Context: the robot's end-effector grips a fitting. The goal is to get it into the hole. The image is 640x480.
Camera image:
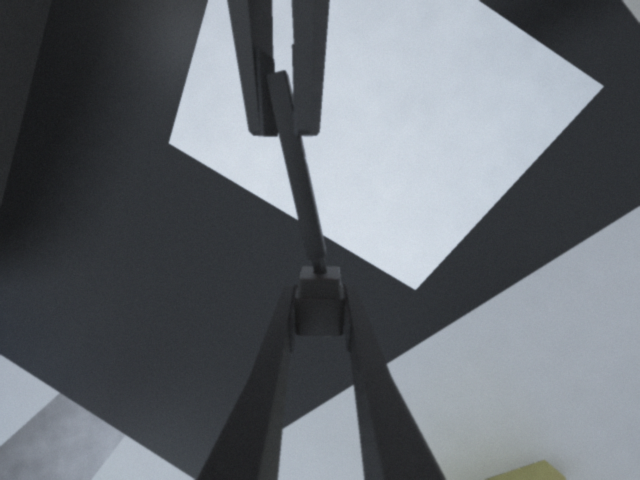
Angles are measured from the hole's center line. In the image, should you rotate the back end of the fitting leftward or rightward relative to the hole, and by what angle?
Rightward, 12°

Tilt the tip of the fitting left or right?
Left

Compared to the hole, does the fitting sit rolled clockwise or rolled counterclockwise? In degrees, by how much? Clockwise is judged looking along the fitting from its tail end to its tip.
Unclear from this view: probably between 14° clockwise and 22° counterclockwise. A closer look or another angle would help.

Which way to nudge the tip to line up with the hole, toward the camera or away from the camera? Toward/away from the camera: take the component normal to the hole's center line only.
away

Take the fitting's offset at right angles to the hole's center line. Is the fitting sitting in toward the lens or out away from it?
in

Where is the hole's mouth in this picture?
(319, 272)

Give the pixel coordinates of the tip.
(320, 272)

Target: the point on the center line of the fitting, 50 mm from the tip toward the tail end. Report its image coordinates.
(293, 149)

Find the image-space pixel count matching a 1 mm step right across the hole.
2.4

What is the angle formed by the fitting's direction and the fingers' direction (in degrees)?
13°

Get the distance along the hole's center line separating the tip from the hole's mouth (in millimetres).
0.7 mm

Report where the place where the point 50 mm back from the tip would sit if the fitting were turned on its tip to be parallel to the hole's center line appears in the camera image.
(320, 146)

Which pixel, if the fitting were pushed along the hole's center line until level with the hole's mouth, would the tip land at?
(320, 273)
